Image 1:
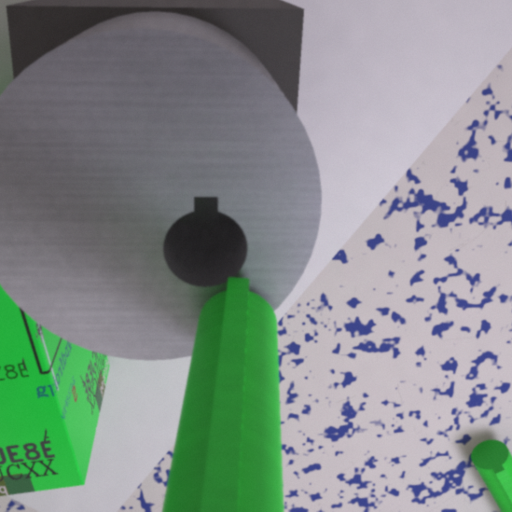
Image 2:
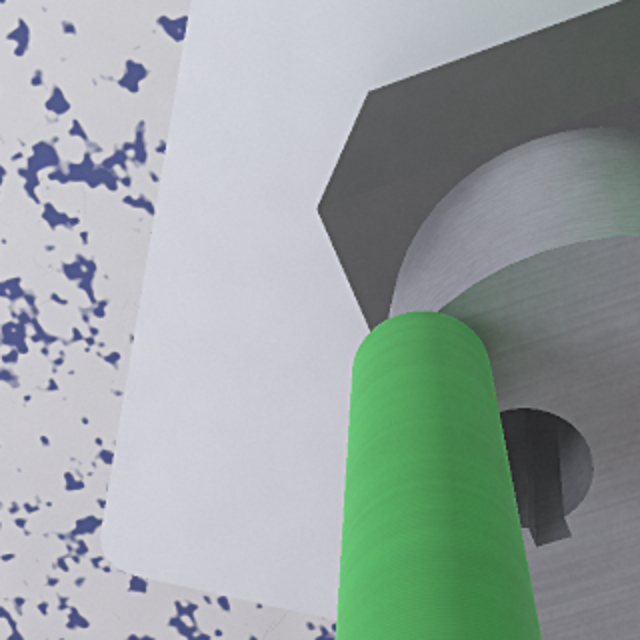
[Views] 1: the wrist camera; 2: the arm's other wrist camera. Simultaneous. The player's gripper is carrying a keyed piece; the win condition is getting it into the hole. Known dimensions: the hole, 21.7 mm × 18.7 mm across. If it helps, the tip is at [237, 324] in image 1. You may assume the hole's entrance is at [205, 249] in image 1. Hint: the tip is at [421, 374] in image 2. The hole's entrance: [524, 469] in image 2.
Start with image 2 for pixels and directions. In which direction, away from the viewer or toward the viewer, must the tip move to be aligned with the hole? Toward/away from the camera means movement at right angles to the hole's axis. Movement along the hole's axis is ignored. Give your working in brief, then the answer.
Image 2: tip at [421, 374], hole at [524, 469]
Image 1: tip at [237, 324], hole at [205, 249]
Let g be the gap along the axis, d the offset away from image 2's camera, and s the offset to the right in image 2
s ≈ -14.3 mm
In image 2 it looks -12.2 mm out along the axis: 0.54 g + 0.84 d + 0.07 s = -12.2
In image 1 it looks 17.7 mm out along the axis: 0.41 g - 0.82 d - 0.39 s = 17.7
Solving: g = 1.3 mm, d = -14.1 mm
Final answer: away

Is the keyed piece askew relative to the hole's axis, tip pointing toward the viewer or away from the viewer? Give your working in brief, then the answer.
Tip at [421, 374]
30 mm back along its center line: [429, 505]
If it were straight, that would be at [402, 511]
The difference has a component of 7.0 px toward the viewer
At about 8.06 px/mm, that's 7.0 / 8.06 = 0.9 mm
Its back end leans asin(0.9 / 30) = 2° that way, so its tip points away from the viewer
Final answer: away

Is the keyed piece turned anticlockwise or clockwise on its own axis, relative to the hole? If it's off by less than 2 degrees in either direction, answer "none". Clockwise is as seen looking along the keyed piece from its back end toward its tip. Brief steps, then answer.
Across its tip, its midline runs from [357, 399] to [485, 350]
Matched to the hole, that would run from [357, 398] to [485, 350]
So it's rolled about 1° anticlockwise
Final answer: none

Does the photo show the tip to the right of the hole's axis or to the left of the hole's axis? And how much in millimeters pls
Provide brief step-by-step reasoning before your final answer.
Tip at [421, 374], hole at [524, 469]
Gap along the axis ≈ 1.1 mm
Pushed straight in, it lands at [421, 370]
Its miss has a component of 106.9 px to the left
Scale that way ≈ 7.48 px/mm
Offset = 106.9 / 7.48 = 14.3 mm
Final answer: left, 14.3 mm
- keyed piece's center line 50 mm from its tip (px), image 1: [225, 481]
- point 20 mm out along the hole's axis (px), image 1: [206, 291]
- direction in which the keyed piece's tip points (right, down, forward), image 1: [0.09, -0.39, 0.92]
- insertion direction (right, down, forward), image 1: [-0.01, -0.40, 0.92]
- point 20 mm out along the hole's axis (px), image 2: [527, 563]
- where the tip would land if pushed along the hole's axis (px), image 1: [237, 322]

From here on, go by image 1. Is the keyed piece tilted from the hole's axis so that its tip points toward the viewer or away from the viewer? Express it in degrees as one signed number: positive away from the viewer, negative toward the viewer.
1
